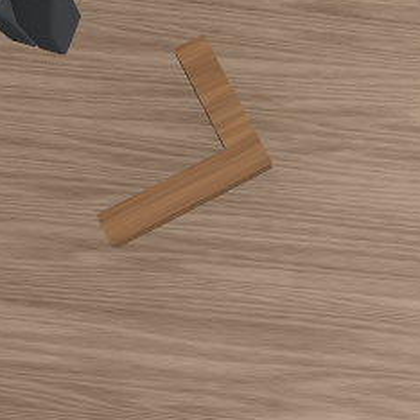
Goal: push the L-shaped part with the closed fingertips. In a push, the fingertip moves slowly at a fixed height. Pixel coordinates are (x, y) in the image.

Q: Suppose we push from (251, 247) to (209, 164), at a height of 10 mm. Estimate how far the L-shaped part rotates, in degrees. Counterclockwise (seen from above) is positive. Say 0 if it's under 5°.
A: 0
